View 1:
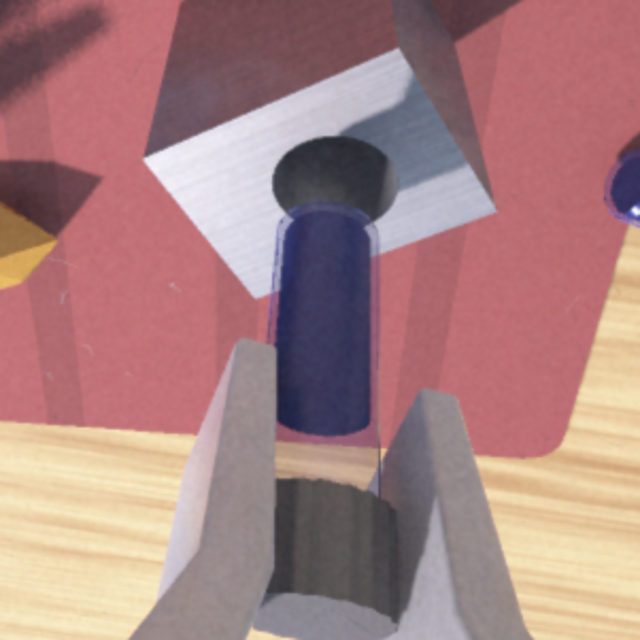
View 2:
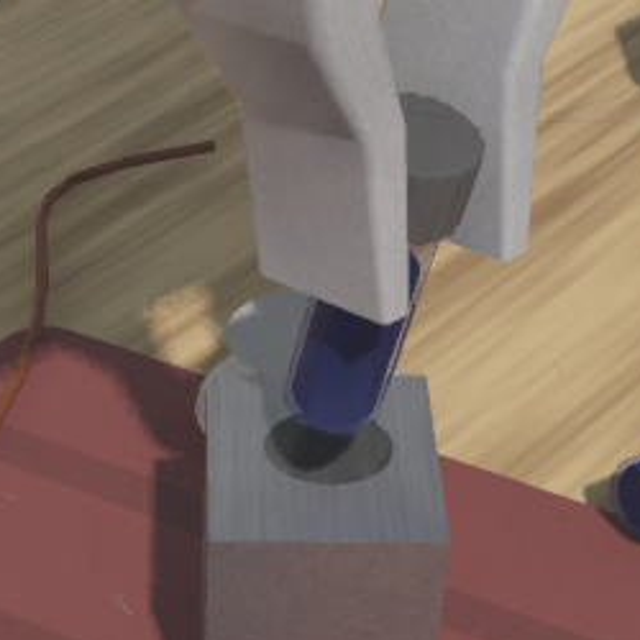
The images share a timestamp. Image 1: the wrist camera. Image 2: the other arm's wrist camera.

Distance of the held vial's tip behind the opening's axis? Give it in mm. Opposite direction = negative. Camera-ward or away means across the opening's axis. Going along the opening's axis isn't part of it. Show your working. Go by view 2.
View 2: tip at (330, 403), opening at (328, 446)
View 1: tip at (327, 227), opening at (334, 185)
Let g be the gap along the axis, d the offset away from view 2's camera, and s the offset to the right in view 2
s ≈ -0.1 mm
In view 2 it looks 5.4 mm out along the axis: 0.82 g + 0.57 d = 5.4
In view 1 it looks -1.1 mm across the axis (right is positive): 0.93 d + 0.37 s = -1.1
Solving: g = 7.4 mm, d = -1.1 mm
Answer: -1.1

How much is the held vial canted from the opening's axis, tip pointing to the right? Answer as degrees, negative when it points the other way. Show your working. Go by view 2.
Tip at (330, 403)
30 mm back along its center line: (390, 215)
If it were straight, that would be at (346, 190)
The difference has a component of 45.9 px to the right
At about 8.65 px/mm, that's 45.9 / 8.65 = 5.3 mm
Its back end leans asin(5.3 / 30) = 10° that way, so its tip points to the left
Answer: -10

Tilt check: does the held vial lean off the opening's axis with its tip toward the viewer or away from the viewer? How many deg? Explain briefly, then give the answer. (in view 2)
If it were straight, the held vial would be seen about 56° from end-on
It's seen about 49° from end-on
Its back end leans 56 - 49 = 7° toward the viewer, so its tip points away from the viewer
Answer: Away, 7 deg

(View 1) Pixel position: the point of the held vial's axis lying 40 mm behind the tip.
(311, 603)

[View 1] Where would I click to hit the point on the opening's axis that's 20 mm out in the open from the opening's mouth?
(339, 307)

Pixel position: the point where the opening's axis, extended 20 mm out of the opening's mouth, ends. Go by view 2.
(338, 312)

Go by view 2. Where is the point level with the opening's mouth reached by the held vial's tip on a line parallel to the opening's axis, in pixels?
(327, 451)

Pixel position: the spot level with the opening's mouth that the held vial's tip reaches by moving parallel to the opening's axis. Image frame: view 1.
(326, 187)
